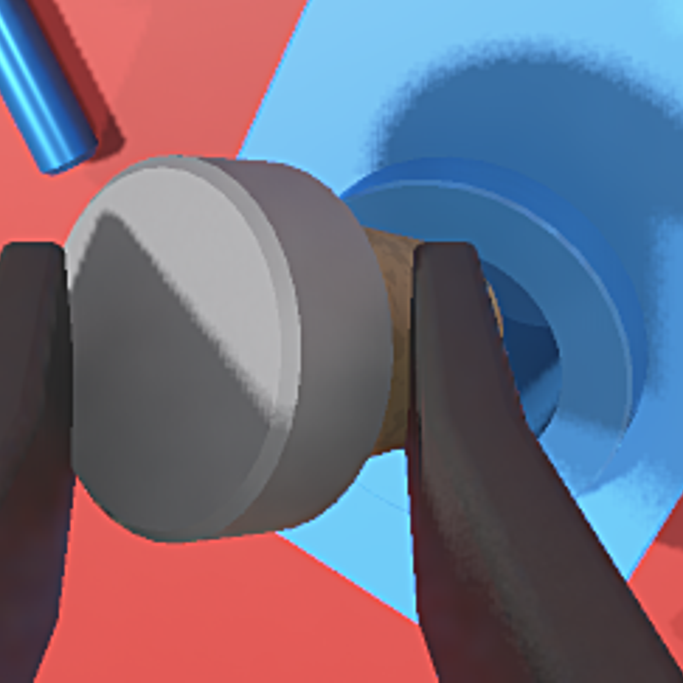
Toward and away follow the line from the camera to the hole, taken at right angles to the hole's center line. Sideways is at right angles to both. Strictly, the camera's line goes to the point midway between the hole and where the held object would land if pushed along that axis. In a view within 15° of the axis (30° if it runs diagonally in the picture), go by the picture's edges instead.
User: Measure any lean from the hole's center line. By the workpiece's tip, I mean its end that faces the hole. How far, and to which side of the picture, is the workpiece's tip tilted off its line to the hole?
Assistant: 30° to the right

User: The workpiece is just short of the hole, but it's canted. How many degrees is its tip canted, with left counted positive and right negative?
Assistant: -30°

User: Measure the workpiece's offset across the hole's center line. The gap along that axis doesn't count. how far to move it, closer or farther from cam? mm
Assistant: farther, 4.0 mm

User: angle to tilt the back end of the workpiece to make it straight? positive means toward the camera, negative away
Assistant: -4°

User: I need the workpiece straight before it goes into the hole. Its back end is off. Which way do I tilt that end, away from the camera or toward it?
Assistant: Away from the camera.

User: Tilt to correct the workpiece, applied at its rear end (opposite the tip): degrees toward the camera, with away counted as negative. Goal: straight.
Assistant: -4°
